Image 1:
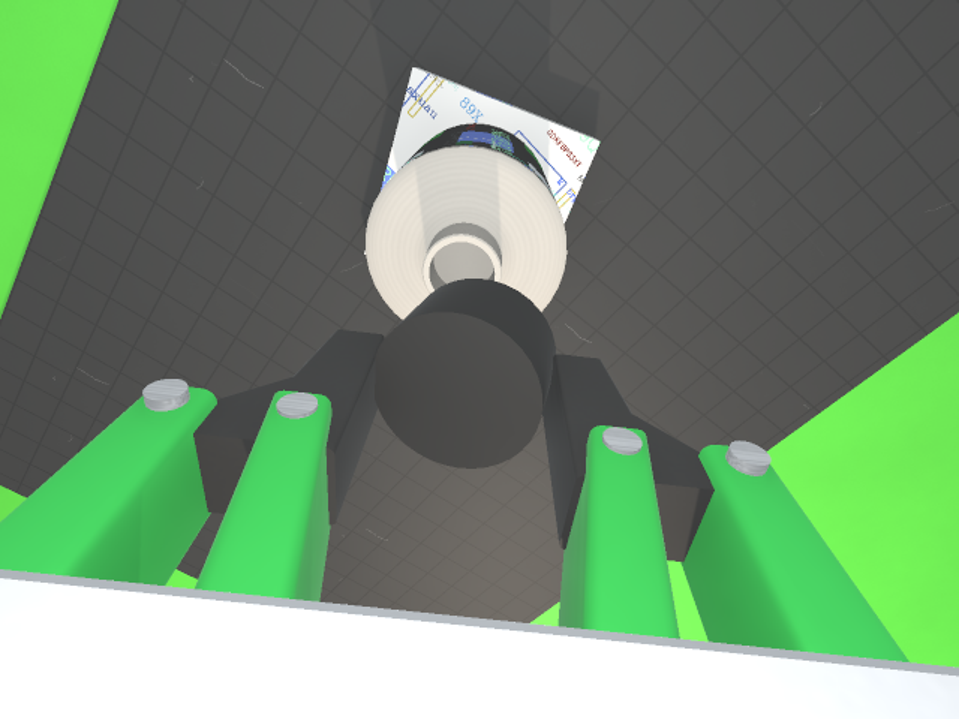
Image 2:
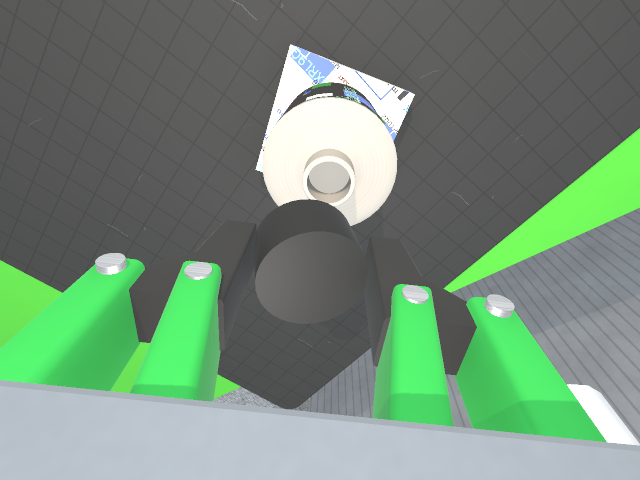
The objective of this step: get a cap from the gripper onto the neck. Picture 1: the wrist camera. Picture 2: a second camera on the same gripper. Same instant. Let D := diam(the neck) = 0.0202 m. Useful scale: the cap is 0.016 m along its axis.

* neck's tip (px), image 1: [461, 274]
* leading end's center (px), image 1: [480, 350]
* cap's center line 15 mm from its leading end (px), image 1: [456, 391]
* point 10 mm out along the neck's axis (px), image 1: [459, 288]
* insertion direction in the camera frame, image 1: [0.04, -0.48, 0.88]
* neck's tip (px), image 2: [328, 183]
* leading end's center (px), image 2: [303, 243]
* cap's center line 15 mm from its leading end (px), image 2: [312, 277]
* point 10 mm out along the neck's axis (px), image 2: [328, 192]
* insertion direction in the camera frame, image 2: [0.04, -0.48, 0.88]
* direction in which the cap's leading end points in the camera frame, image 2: [-0.18, -0.51, 0.84]
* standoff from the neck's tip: 43.4 mm
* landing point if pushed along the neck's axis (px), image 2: [312, 186]
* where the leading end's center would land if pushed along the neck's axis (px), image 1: [486, 268]
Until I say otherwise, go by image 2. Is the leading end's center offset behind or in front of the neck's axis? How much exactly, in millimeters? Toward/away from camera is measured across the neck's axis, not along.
behind, 2.1 mm
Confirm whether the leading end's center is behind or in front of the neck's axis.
behind
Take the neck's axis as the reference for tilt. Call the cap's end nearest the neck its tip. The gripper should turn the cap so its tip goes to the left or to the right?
So the tip goes to the right.
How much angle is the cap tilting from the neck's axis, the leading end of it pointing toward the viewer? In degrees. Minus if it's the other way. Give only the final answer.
+2
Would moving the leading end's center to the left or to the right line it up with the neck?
right
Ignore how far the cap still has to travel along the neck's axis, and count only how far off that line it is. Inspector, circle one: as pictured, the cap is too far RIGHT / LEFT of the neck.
Left
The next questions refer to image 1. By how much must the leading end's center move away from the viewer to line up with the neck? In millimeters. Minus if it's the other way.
+2.3
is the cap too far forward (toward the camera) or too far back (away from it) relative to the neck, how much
too far forward, 2.3 mm
